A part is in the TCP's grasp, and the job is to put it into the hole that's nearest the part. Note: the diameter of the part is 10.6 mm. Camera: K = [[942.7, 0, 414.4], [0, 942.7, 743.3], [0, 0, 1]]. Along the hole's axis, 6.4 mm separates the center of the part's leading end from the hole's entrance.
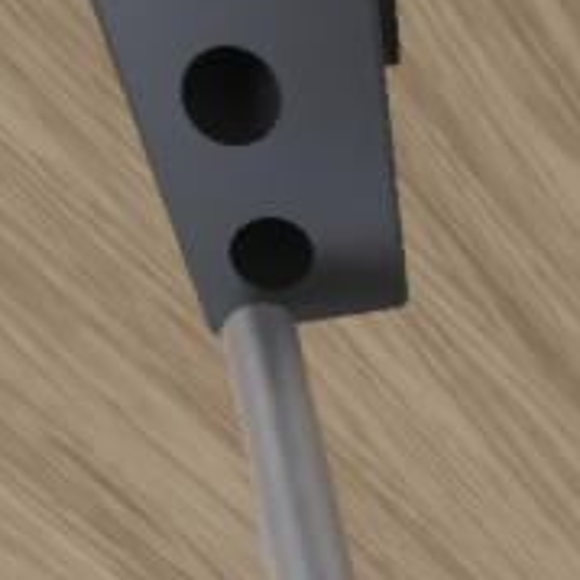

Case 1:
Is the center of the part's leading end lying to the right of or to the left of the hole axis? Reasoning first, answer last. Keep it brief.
Leading end at (258, 325), hole at (271, 254)
Gap along the axis ≈ 6.4 mm
Pushed straight in, it lands at (255, 291)
Its miss has a component of 19.0 px left
Scale that way ≈ 7.18 px/mm
Offset = 19.0 / 7.18 = 2.6 mm
Answer: Left
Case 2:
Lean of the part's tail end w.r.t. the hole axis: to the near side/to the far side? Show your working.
If it were straight, the part would be seen about 43° from end-on
It's seen about 50° from end-on
Its tail end leans 50 - 43 = 7° to the far side, so its leading end points to the near side
Answer: Far side
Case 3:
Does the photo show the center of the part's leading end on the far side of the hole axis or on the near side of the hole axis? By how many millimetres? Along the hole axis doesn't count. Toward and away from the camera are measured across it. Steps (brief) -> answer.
Leading end at (258, 325), hole at (271, 254)
Gap along the axis ≈ 6.4 mm
Pushed straight in, it lands at (255, 291)
Its miss has a component of 36.5 px to the far side
Scale that way ≈ 6.05 px/mm
Offset = 36.5 / 6.05 = 6.0 mm
Answer: Far side, 6.0 mm
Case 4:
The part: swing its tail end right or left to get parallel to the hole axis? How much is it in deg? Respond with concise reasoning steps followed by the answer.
Leading end at (258, 325)
30 mm back along its center line: (299, 511)
If it were straight, that would be at (271, 500)
The difference has a component of 26.9 px right
At about 7.72 px/mm, that's 26.9 / 7.72 = 3.5 mm
Its tail end leans asin(3.5 / 30) = 7° that way, so its leading end points left
Answer: Left, 7°
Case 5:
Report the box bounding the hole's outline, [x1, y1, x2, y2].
[229, 217, 314, 289]
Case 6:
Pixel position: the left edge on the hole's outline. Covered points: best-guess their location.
(229, 255)
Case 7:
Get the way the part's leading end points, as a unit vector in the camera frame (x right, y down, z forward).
[-0.23, -0.94, 0.26]
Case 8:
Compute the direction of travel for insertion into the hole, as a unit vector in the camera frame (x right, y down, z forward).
[-0.12, -0.92, 0.38]
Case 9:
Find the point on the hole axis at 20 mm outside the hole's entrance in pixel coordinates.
(281, 366)
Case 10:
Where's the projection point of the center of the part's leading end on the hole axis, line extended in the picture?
(274, 289)
